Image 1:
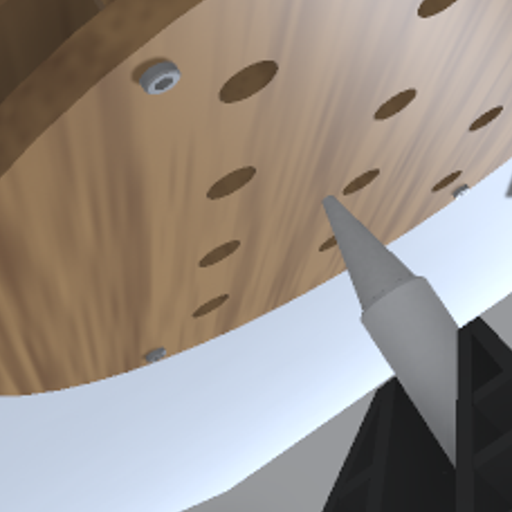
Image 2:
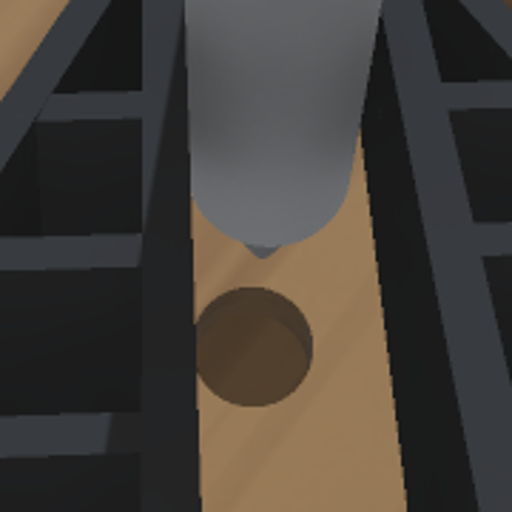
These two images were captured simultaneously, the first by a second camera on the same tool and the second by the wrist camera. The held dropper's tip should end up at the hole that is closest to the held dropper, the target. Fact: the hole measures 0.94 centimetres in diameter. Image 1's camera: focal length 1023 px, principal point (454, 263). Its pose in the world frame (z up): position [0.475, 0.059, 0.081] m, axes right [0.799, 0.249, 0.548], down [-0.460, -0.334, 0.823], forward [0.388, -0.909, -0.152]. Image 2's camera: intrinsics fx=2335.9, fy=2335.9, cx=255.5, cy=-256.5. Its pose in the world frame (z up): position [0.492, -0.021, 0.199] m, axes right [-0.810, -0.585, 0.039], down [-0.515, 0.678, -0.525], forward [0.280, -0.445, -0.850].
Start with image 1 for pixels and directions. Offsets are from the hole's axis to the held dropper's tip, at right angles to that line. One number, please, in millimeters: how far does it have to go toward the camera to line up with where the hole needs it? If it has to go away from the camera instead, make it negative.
+0.8 mm

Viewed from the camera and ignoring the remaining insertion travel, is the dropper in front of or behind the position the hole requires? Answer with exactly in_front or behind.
behind

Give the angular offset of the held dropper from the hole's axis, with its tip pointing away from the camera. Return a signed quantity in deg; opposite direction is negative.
3
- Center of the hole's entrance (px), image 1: (248, 82)
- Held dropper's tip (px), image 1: (327, 198)
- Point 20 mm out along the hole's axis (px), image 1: (324, 199)
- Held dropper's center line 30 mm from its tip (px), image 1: (447, 381)
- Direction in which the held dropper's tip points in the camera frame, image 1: [-0.55, -0.81, 0.20]
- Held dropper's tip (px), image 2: (262, 246)
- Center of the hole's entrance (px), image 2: (252, 346)
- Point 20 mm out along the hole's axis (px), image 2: (263, 258)
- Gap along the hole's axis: 19.9 mm
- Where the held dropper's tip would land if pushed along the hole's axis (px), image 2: (251, 335)
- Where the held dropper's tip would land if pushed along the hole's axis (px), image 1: (251, 82)
